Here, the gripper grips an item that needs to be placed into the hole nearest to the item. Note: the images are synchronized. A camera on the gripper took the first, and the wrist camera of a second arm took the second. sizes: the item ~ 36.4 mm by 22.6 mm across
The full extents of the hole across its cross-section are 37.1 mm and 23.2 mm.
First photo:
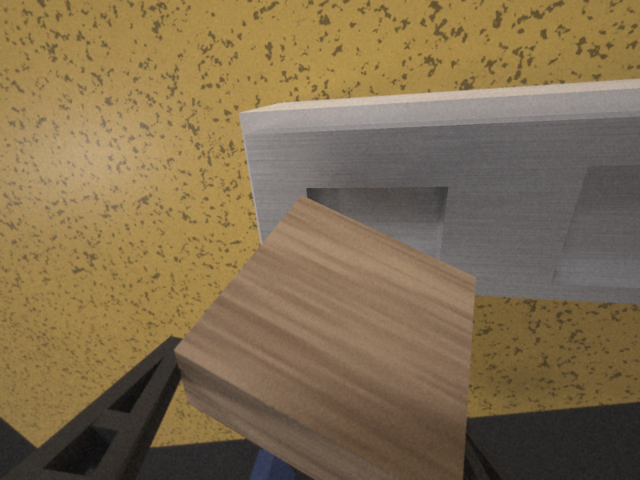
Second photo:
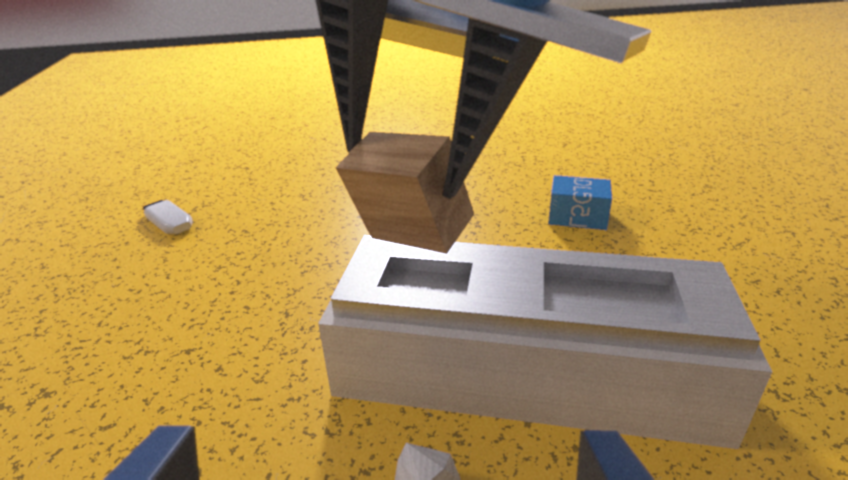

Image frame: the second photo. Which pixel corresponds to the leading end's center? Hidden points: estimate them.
(422, 226)
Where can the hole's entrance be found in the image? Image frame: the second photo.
(425, 274)
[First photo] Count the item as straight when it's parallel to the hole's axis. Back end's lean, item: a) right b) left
b
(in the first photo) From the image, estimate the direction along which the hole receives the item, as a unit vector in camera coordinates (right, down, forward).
[0.19, -0.45, 0.87]
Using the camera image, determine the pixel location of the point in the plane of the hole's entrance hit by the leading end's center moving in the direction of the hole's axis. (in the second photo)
(423, 273)
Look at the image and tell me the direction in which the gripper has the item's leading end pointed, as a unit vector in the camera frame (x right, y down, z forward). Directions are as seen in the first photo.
[0.40, -0.61, 0.69]
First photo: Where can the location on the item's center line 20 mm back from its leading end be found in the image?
(333, 346)
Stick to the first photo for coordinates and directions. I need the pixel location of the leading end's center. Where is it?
(366, 268)
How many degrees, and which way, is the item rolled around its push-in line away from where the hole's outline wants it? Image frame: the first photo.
22.3° clockwise.
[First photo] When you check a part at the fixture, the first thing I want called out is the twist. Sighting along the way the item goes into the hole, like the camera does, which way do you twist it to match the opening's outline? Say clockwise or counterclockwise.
counterclockwise
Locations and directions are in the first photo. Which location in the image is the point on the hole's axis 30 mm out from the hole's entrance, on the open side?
(368, 290)
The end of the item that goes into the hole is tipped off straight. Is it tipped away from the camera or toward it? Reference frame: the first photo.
toward
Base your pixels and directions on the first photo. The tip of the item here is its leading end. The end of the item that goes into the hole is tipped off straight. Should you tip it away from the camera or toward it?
away
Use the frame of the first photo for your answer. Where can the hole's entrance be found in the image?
(373, 227)
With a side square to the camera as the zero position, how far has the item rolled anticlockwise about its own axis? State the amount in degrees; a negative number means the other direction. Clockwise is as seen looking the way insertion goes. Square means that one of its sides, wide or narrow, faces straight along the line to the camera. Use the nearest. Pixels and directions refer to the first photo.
-4.5
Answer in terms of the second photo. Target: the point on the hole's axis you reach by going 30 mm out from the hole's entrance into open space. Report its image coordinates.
(423, 211)
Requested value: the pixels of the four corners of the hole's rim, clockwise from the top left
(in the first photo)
(306, 188), (448, 186), (438, 265), (312, 260)
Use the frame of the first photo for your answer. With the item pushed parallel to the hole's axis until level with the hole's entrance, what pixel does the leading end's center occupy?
(370, 225)
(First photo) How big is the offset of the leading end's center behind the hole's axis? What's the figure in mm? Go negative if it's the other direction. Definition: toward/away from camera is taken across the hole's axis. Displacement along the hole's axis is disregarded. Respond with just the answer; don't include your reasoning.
-0.3
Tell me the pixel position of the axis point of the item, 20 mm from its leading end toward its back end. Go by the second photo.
(405, 187)
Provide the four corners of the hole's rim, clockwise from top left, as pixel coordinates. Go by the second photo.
(389, 255), (473, 262), (466, 295), (375, 287)
